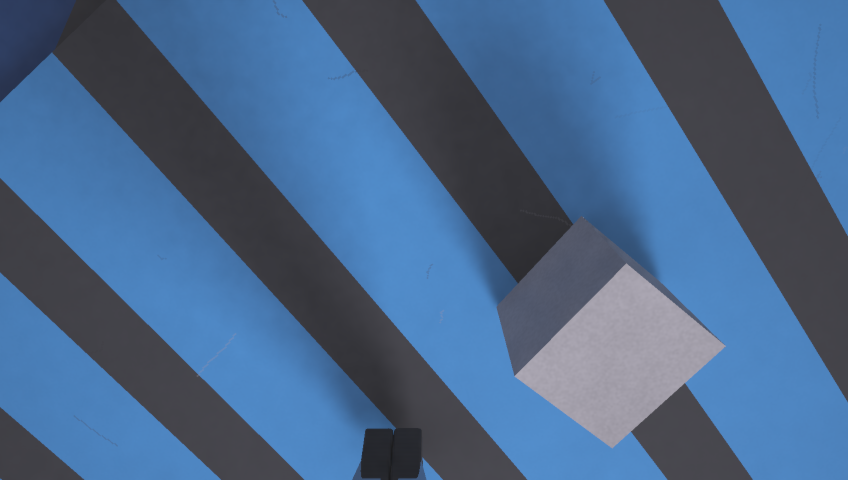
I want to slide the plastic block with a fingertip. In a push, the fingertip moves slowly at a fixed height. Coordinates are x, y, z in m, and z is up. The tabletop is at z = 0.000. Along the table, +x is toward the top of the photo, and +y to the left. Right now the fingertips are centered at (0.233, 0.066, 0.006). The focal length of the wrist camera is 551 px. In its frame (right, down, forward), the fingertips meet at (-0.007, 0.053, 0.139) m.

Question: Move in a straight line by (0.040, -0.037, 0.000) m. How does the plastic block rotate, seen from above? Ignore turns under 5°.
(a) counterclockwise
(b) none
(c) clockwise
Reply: c
